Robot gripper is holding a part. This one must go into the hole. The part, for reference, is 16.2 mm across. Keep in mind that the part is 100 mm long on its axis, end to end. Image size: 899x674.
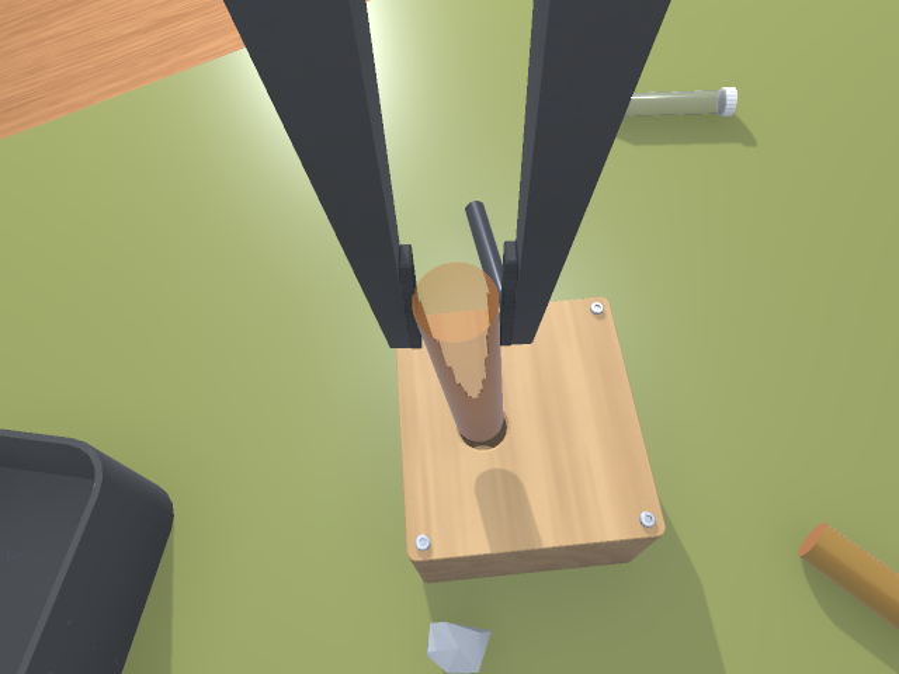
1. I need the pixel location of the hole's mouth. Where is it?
[482, 426]

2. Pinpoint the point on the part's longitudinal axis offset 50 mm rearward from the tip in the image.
[470, 376]

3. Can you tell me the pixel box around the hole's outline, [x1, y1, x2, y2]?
[458, 404, 506, 449]

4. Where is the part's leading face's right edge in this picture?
[501, 417]

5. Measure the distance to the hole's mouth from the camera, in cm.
22.2 cm

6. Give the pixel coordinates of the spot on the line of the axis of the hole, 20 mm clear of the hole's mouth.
[482, 404]

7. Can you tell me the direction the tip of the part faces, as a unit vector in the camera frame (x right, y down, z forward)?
[0.09, 0.34, 0.94]

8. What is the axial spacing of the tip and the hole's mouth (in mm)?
9.9 mm

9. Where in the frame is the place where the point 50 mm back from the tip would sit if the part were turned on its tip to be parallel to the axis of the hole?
[477, 349]

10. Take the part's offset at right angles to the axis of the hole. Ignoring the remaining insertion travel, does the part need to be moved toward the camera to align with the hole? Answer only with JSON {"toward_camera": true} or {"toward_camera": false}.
{"toward_camera": false}

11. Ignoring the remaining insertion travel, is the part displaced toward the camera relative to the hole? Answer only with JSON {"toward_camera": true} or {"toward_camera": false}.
{"toward_camera": true}

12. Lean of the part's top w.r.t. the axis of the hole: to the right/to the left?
Left

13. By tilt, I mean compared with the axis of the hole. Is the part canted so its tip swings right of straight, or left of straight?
Right

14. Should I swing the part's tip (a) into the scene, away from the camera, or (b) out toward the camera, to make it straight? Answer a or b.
b

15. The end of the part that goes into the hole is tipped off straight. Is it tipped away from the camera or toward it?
away
